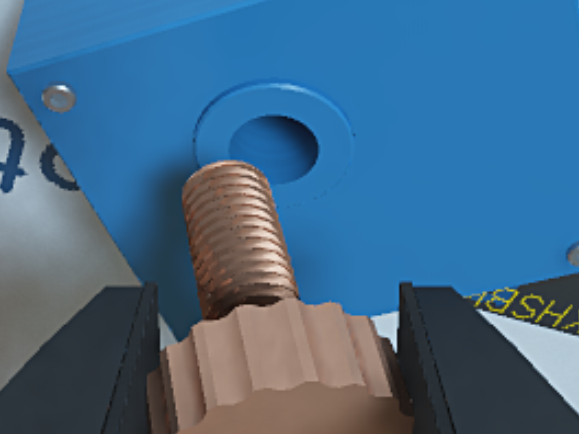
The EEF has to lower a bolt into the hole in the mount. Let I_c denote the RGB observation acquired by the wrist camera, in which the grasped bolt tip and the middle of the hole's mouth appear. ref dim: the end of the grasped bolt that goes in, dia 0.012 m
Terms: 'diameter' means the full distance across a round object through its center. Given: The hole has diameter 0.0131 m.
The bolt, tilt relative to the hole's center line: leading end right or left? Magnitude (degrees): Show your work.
Leading end at (225, 193)
30 mm back along its center line: (265, 367)
If it were straight, that would be at (216, 374)
The difference has a component of 48.1 px right
At about 8.88 px/mm, that's 48.1 / 8.88 = 5.4 mm
Its rear end leans asin(5.4 / 30) = 10° that way, so its leading end points left
Answer: 10 degrees left
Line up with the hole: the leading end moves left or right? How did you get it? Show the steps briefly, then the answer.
Leading end at (225, 193), hole at (273, 150)
Gap along the axis ≈ 16.0 mm
Pushed straight in, it lands at (228, 115)
Its miss has a component of 45.8 px left
Scale that way ≈ 7.04 px/mm
Offset = 45.8 / 7.04 = 6.5 mm
Answer: Right
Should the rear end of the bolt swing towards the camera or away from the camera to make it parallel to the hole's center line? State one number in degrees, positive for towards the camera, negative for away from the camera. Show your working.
If it were straight, the bolt would be seen about 43° from end-on
It's seen about 42° from end-on
Its rear end leans 43 - 42 = 1° towards the camera, so its leading end points away from the camera
Answer: -1
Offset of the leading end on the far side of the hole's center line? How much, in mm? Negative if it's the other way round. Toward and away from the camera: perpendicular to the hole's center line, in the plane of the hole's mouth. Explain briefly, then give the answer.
Leading end at (225, 193), hole at (273, 150)
Gap along the axis ≈ 16.0 mm
Pushed straight in, it lands at (228, 115)
Its miss has a component of 34.4 px towards the camera
Scale that way ≈ 5.5 px/mm
Offset = 34.4 / 5.5 = 6.3 mm
Answer: -6.3
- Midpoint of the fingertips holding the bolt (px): (278, 335)
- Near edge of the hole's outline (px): (275, 115)
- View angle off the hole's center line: 40 degrees
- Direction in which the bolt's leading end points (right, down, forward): [-0.18, -0.73, 0.66]
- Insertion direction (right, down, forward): [0.00, -0.76, 0.66]
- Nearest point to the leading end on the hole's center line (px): (273, 228)
